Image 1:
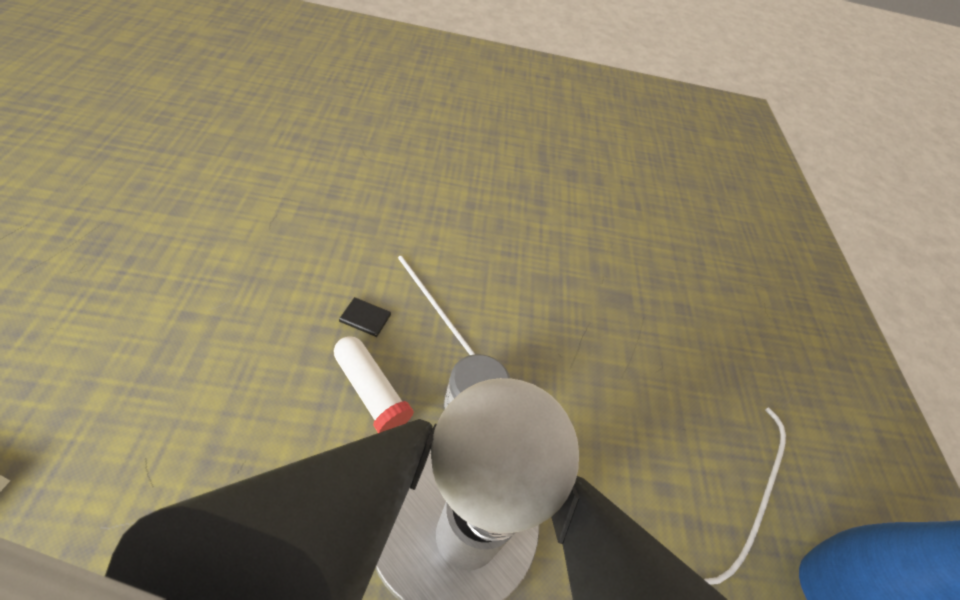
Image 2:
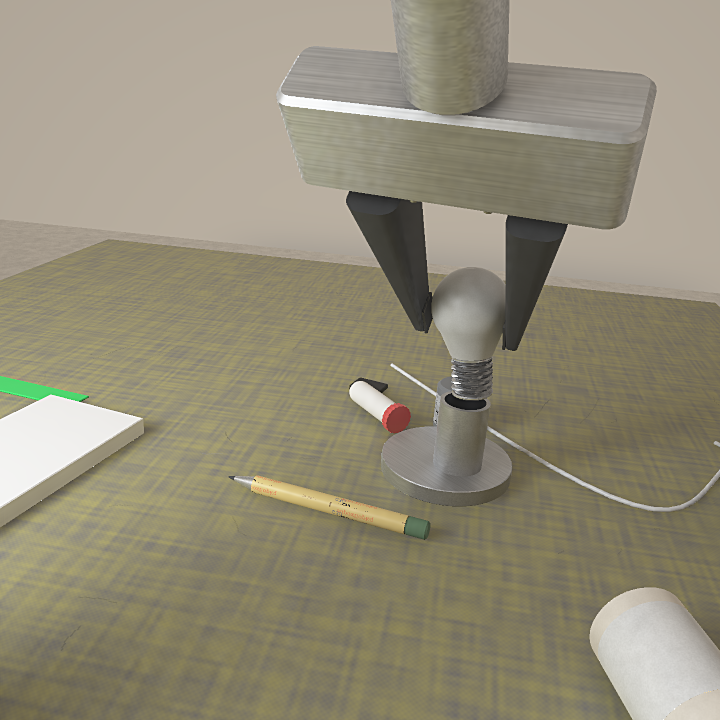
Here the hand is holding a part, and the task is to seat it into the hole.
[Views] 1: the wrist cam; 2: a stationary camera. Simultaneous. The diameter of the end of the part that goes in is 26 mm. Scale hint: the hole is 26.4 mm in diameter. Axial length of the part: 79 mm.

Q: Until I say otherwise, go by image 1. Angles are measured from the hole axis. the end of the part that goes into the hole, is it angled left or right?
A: right
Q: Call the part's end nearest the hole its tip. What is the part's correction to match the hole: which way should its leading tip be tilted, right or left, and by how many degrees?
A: Left, 7 degrees
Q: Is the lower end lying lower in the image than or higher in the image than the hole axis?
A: Lower
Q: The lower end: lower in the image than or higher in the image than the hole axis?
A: Lower
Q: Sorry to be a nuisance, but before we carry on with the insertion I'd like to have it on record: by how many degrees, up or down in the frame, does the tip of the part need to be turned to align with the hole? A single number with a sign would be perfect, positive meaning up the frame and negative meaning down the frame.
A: +3°
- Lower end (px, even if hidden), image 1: (494, 509)
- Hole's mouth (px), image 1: (483, 508)
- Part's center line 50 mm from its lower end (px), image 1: (503, 459)
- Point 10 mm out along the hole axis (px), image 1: (487, 501)
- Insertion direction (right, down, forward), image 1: [-0.16, 0.60, 0.78]
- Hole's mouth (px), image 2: (465, 400)
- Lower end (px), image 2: (472, 393)
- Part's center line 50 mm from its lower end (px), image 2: (471, 315)
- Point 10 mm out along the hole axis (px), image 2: (467, 386)
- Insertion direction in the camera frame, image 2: [-0.06, 0.93, 0.37]
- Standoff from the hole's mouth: 0.006 m
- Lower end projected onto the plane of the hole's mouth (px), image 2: (470, 402)
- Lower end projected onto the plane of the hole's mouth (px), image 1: (491, 513)
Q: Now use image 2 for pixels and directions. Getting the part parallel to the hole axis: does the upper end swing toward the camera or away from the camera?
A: Toward
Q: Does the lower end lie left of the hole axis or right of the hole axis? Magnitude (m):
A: Right, 0.004 m
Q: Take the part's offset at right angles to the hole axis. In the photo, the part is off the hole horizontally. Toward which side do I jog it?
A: The left side
